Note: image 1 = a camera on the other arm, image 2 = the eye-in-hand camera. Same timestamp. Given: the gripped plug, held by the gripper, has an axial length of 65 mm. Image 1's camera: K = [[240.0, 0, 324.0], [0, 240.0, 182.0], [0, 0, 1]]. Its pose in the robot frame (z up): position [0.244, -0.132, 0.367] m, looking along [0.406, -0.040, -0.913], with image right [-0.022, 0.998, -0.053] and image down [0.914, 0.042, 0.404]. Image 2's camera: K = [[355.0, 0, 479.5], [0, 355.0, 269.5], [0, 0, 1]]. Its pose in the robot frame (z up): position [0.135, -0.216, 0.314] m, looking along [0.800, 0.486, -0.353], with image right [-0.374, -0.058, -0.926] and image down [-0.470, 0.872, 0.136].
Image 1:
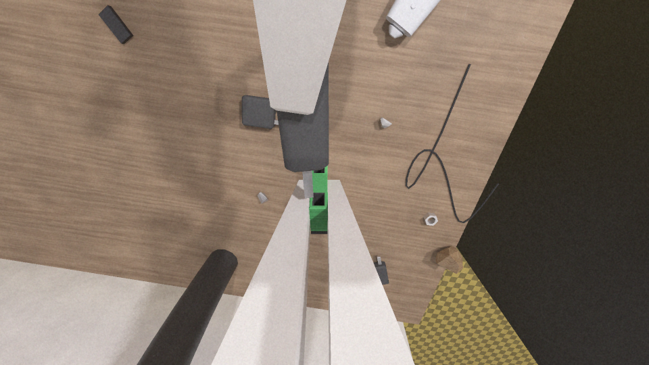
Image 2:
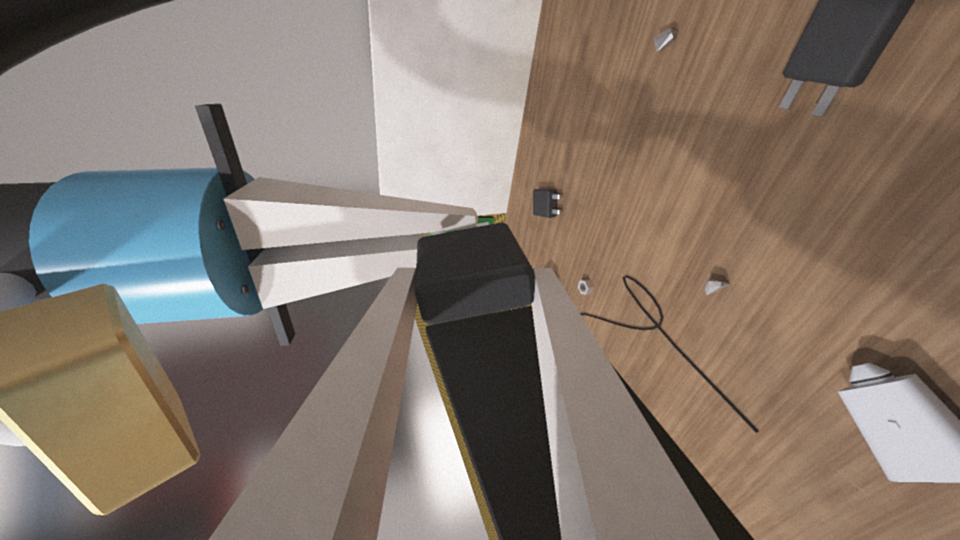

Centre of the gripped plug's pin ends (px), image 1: (306, 180)
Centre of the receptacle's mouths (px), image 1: (319, 182)
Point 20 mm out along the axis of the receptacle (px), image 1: (318, 152)
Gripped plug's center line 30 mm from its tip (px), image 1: (302, 124)
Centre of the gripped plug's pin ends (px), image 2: (461, 230)
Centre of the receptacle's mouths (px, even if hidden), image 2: (462, 239)
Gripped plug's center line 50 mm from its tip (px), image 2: (473, 278)
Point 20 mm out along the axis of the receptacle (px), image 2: (460, 257)
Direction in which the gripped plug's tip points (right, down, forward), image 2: [-0.14, -0.47, 0.87]
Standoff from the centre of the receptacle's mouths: 2.1 mm
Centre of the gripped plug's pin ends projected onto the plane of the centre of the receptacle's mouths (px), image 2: (461, 228)
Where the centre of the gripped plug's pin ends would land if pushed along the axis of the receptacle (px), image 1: (307, 183)
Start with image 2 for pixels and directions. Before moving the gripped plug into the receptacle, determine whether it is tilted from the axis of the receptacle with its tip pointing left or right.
Left
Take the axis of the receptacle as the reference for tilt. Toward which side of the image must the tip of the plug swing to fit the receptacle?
Right
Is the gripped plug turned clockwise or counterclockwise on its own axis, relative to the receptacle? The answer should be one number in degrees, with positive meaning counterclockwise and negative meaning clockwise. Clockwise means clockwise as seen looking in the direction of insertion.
8.0
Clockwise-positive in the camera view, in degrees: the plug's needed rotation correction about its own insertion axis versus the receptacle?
8.0°
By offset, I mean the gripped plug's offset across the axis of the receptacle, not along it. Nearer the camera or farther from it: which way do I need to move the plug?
Farther from it.
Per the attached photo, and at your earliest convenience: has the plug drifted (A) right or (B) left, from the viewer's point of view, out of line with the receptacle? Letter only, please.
B
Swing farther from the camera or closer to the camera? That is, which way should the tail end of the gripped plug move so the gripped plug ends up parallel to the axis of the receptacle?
Farther
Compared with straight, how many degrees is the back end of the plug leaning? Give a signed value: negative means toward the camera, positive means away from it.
-2.1°
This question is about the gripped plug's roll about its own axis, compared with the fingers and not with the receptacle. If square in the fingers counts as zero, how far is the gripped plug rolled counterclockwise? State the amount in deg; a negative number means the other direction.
8.1
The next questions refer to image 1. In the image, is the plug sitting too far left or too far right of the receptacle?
Left
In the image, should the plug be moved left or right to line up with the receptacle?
Right
